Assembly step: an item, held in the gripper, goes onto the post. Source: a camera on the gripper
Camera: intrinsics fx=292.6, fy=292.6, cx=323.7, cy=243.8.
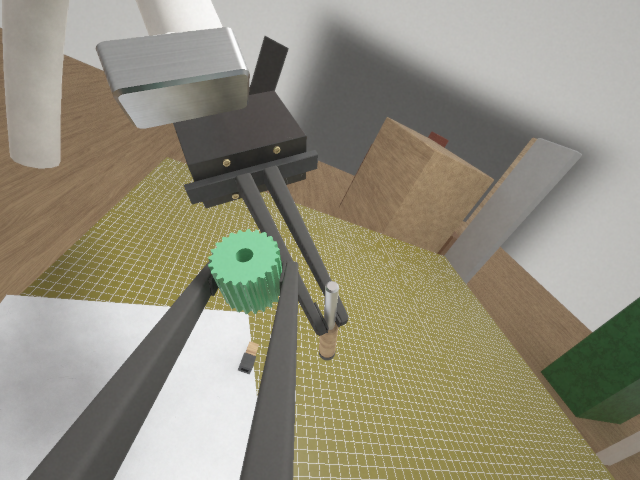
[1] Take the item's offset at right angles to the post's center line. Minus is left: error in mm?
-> -31.9 mm
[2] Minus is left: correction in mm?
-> 31.9 mm
